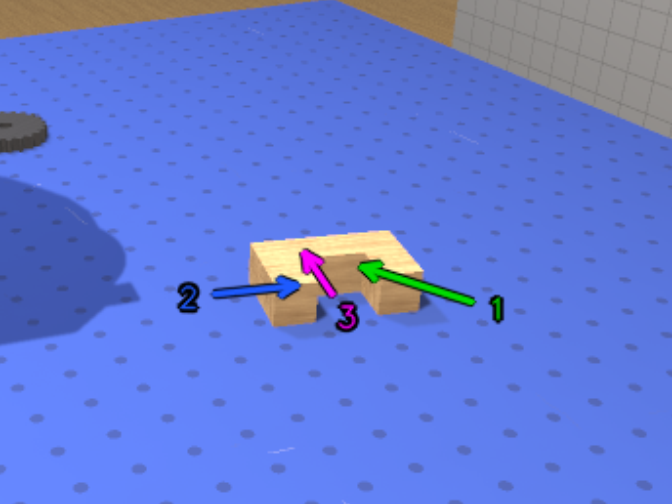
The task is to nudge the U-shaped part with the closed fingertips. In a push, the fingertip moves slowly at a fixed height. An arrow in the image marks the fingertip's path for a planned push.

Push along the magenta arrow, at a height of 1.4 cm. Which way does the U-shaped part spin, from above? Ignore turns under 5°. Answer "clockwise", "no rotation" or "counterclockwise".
clockwise
